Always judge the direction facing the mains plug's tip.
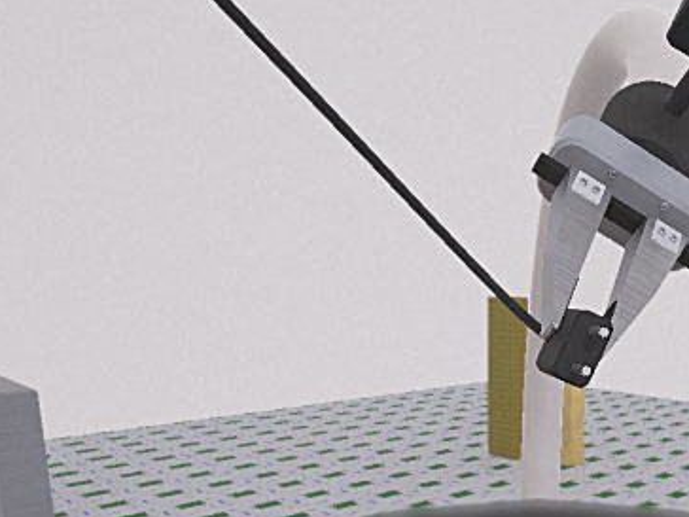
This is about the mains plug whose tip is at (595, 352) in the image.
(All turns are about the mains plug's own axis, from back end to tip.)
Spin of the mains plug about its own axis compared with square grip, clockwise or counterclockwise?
counterclockwise
